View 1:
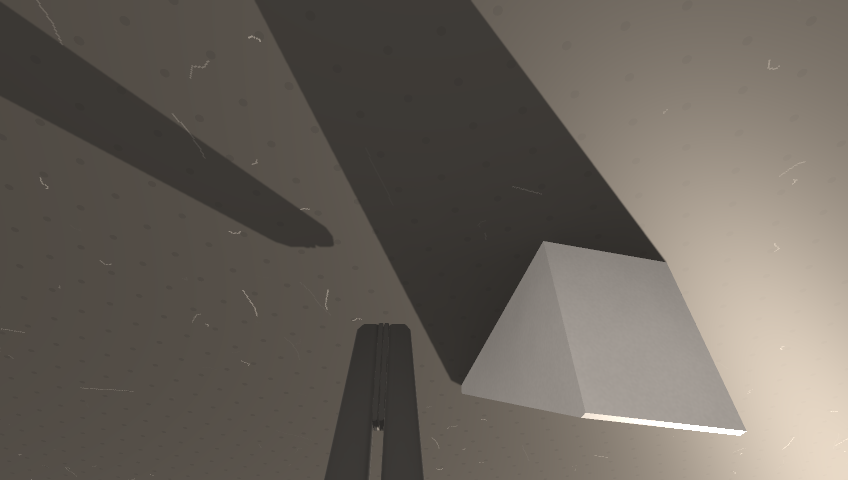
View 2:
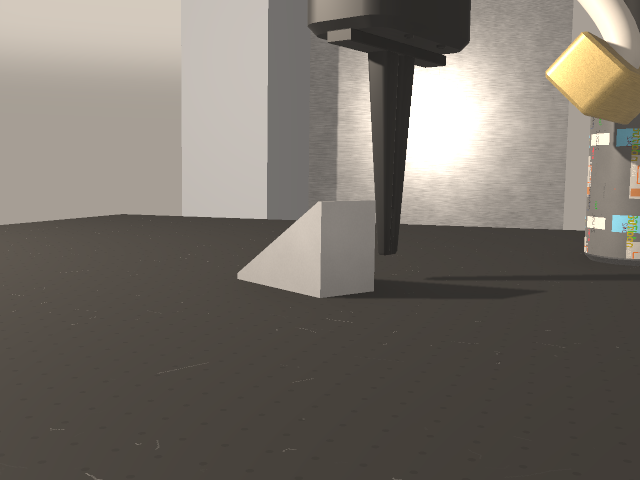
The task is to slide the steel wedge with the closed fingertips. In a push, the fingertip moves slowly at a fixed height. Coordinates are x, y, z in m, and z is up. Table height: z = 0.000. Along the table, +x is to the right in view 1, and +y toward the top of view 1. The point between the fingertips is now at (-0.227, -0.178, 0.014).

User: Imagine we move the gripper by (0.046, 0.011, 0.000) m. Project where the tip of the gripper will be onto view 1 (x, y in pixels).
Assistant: (576, 301)

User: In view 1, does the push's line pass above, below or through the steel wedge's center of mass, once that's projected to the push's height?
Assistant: Above it

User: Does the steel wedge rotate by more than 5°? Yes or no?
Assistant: Yes

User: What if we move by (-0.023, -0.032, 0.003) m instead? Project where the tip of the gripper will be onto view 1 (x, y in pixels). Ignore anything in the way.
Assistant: (312, 403)
